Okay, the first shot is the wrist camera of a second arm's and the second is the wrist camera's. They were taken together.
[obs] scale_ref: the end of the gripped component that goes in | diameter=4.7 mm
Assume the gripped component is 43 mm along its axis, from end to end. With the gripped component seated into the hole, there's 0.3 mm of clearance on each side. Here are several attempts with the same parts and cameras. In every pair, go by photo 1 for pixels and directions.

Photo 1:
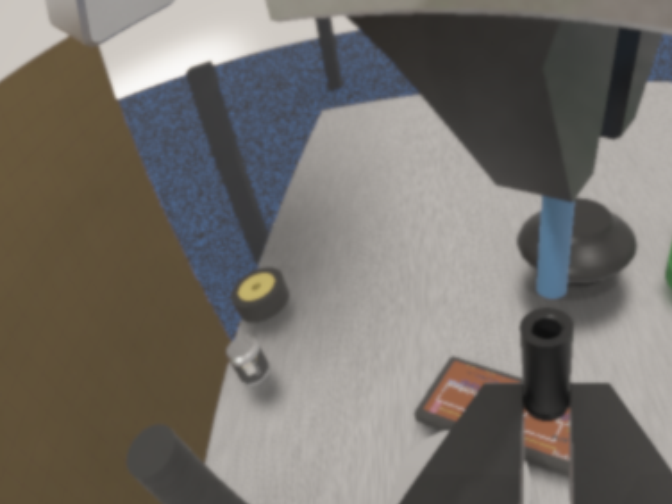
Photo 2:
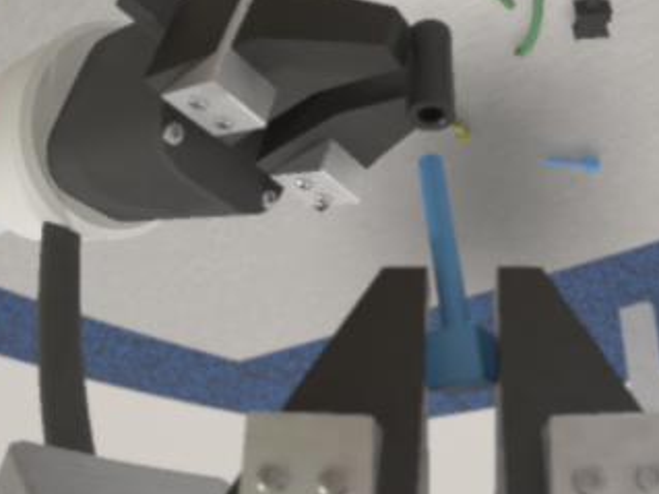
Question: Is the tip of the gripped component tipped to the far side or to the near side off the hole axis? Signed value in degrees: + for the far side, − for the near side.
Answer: -5
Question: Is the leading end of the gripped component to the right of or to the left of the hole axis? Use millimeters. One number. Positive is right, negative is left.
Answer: 0.8
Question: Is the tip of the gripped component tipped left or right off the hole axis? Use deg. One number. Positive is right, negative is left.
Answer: -3

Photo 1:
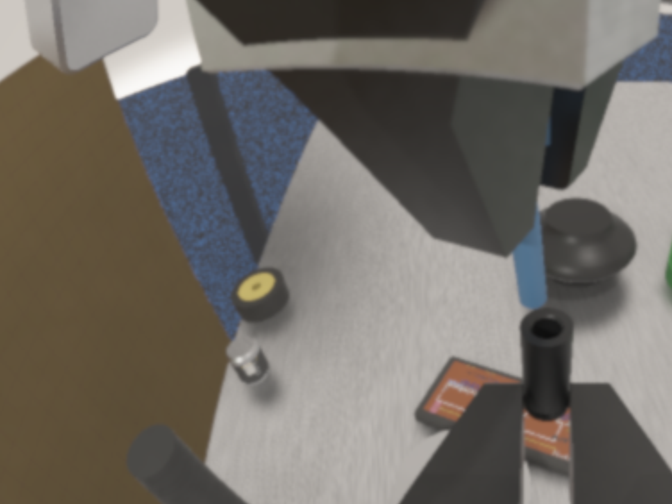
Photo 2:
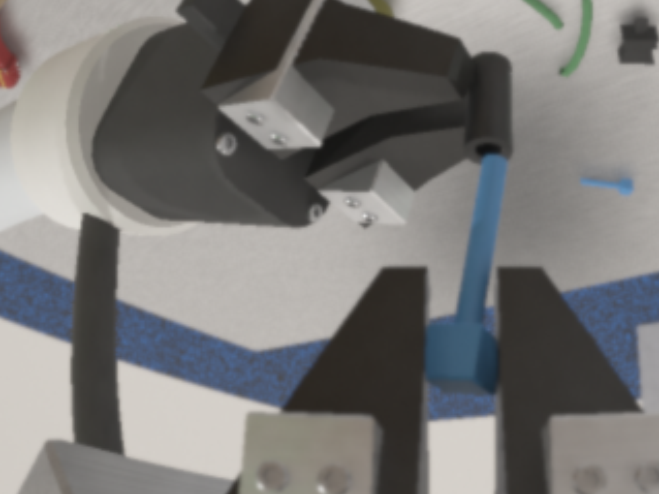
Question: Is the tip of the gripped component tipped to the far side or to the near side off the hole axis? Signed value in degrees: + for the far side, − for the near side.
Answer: 6
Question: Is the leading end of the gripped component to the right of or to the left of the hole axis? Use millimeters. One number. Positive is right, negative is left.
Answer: -2.3
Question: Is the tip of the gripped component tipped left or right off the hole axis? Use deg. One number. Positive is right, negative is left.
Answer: 3
